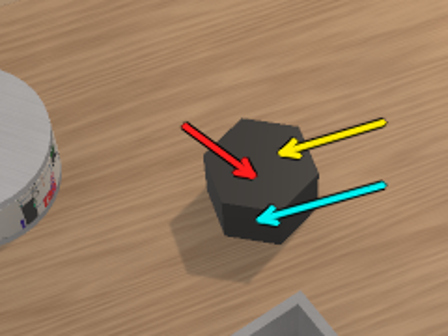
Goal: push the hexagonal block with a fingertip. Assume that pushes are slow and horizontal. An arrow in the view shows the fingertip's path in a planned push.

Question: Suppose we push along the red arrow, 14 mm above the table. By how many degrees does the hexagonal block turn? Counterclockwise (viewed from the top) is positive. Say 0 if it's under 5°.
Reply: 0
